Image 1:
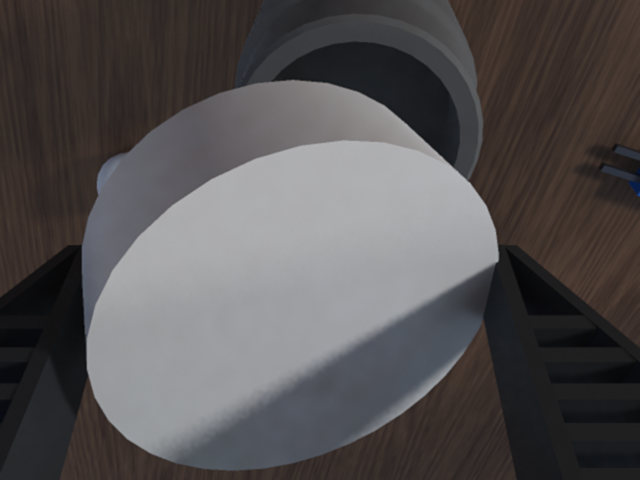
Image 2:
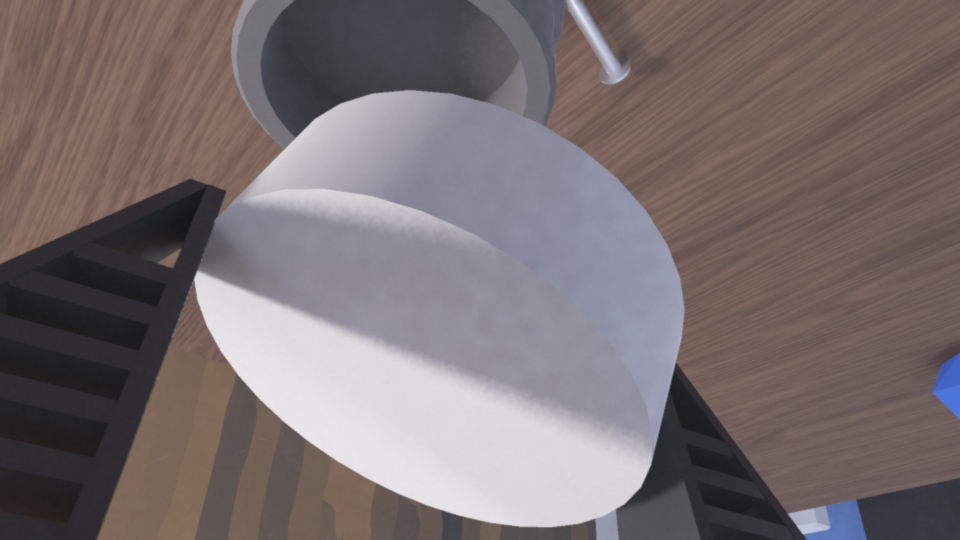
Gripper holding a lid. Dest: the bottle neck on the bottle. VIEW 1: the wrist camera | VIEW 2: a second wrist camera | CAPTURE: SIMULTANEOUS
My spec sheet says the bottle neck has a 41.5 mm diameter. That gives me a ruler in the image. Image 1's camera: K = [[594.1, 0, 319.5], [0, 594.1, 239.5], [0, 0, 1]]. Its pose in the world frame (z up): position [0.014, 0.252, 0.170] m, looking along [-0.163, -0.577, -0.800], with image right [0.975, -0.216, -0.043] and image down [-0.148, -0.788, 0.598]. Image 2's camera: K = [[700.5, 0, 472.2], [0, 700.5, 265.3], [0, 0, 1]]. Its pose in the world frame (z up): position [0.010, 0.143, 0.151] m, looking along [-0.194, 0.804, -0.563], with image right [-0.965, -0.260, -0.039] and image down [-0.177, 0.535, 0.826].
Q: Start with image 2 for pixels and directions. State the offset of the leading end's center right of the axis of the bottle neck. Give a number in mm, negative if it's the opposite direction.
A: 10.6
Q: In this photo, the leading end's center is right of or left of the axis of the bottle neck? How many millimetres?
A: 10.6 mm right
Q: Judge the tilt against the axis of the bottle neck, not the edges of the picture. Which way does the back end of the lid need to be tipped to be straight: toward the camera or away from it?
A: The back end needs to be tipped away from the camera.
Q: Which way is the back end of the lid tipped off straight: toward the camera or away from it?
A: The back end is tipped toward the camera.
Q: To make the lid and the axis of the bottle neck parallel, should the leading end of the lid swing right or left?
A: Left
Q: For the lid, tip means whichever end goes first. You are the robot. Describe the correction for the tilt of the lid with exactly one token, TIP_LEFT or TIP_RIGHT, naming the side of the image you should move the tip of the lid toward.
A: TIP_LEFT
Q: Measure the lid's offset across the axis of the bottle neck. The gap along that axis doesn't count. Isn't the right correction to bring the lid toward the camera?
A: Yes
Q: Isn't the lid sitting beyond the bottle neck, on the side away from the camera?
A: Yes
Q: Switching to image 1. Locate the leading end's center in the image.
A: (274, 253)
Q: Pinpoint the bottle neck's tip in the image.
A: (354, 145)
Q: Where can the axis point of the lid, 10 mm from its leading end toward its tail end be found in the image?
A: (298, 302)
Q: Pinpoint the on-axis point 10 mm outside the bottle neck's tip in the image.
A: (355, 176)
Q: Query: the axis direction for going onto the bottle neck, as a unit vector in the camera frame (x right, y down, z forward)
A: [0.04, -0.60, 0.80]
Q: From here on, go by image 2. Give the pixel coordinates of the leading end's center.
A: (466, 281)
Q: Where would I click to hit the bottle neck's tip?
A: (395, 94)
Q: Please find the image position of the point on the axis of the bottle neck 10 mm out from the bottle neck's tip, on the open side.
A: (386, 151)
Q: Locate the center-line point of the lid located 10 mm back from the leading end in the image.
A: (429, 347)
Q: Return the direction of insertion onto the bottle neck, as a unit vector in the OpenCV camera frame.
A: [0.04, -0.83, 0.56]
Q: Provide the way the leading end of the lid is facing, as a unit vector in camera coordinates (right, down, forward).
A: [0.37, -0.66, 0.66]
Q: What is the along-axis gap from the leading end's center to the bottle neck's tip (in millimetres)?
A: 26.5
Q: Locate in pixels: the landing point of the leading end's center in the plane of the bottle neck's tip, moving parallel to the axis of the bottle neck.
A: (475, 113)
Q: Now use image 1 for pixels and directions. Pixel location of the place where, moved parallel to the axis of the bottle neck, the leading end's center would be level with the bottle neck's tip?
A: (291, 155)
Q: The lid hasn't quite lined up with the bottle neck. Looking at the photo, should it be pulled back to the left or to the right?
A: It should be pulled back to the right.
